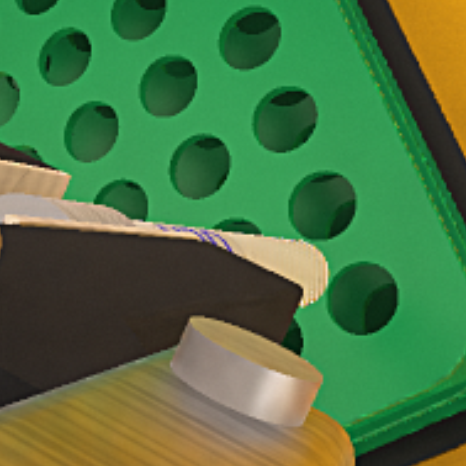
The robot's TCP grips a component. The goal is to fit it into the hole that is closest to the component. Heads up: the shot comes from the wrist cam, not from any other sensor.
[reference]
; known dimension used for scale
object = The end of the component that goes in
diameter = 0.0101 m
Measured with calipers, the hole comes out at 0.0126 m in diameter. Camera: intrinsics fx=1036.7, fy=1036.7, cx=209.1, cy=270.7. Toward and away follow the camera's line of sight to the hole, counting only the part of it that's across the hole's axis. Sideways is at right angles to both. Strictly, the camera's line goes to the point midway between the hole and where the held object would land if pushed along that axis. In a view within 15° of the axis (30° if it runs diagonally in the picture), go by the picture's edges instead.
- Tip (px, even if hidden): (297, 273)
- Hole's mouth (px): (361, 298)
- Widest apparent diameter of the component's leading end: 60 px
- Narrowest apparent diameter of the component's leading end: 58 px
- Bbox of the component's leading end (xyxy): [268, 243, 326, 303]
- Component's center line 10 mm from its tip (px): (279, 273)
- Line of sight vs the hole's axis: 19°
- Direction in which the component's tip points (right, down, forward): [0.32, 0.00, 0.95]
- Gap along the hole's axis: 23.0 mm
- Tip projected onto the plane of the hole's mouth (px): (343, 298)
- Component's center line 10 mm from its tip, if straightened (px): (272, 261)
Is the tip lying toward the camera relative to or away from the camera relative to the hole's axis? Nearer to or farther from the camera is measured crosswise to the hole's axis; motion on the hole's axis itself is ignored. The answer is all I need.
Away
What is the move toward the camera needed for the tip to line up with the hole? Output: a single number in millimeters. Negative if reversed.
+2.9
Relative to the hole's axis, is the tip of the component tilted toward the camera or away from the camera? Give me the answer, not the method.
Away
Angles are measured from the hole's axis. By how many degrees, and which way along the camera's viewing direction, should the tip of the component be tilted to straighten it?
10° toward the camera
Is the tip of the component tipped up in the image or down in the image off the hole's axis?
Up
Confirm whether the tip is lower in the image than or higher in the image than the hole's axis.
Lower
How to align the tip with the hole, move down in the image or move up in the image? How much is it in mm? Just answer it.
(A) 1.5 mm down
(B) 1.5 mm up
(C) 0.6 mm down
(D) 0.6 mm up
B
